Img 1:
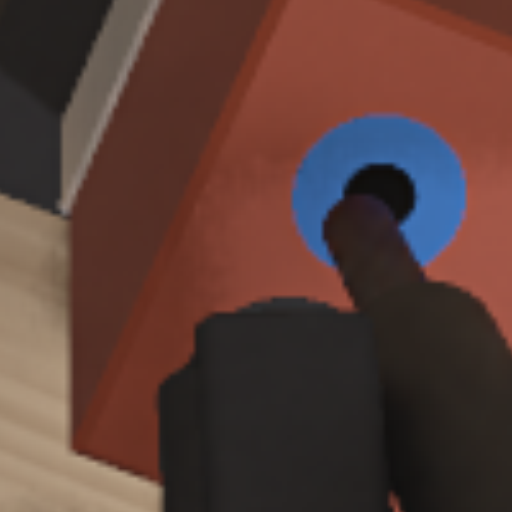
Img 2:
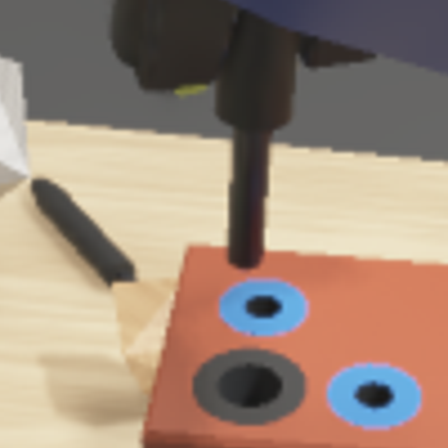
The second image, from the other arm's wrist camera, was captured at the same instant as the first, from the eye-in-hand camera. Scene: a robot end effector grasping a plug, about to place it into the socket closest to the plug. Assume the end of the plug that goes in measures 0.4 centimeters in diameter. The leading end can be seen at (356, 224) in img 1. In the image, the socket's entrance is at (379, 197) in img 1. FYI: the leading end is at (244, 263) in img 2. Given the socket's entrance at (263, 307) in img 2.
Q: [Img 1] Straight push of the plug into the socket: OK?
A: No. Swing the plug's rear end 3 degrees left, pivoting on its leading end. Shift the plug 2 mm right and 1 mm farther from the camera. Then push it straight in.
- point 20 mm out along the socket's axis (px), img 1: (426, 329)
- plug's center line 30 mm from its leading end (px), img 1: (476, 463)
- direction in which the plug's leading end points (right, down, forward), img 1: [-0.07, -0.32, 0.94]
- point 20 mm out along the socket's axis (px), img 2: (262, 147)
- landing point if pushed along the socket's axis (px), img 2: (245, 307)
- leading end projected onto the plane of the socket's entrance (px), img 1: (345, 189)

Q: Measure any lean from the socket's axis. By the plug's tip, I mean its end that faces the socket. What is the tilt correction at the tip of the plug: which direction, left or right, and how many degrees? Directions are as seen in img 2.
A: Right, 4°
